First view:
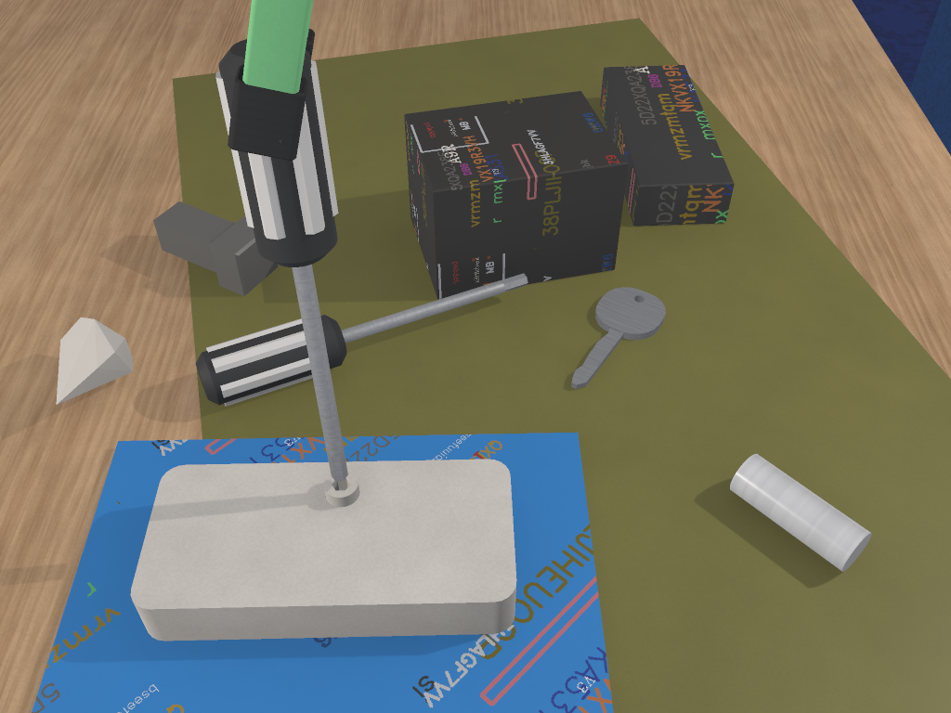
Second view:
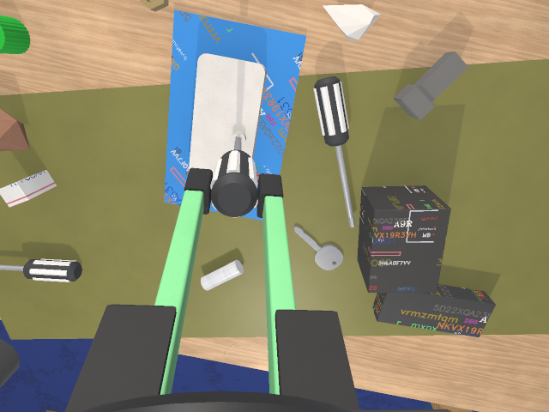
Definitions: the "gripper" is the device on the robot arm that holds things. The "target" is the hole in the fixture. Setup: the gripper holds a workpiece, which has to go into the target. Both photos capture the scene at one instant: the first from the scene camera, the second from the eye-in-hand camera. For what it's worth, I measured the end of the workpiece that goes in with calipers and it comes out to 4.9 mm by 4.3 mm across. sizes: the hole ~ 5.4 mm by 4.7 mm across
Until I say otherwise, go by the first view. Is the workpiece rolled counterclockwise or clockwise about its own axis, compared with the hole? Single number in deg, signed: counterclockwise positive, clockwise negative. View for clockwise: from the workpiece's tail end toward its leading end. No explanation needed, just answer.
4

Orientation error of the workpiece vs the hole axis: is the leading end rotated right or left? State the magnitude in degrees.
0 degrees

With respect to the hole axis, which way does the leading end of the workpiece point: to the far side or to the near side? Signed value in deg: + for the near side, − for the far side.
8
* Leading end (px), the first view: (339, 476)
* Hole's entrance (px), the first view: (341, 483)
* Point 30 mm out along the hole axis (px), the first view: (329, 416)
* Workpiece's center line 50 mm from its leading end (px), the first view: (315, 339)
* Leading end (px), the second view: (238, 140)
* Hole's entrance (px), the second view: (238, 139)
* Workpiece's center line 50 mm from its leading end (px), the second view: (237, 155)
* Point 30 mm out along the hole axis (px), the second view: (232, 147)
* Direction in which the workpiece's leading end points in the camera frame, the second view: [-0.09, -0.37, 0.92]
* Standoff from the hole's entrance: 3.3 mm
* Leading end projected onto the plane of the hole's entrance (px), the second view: (238, 139)
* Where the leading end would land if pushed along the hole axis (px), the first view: (341, 483)
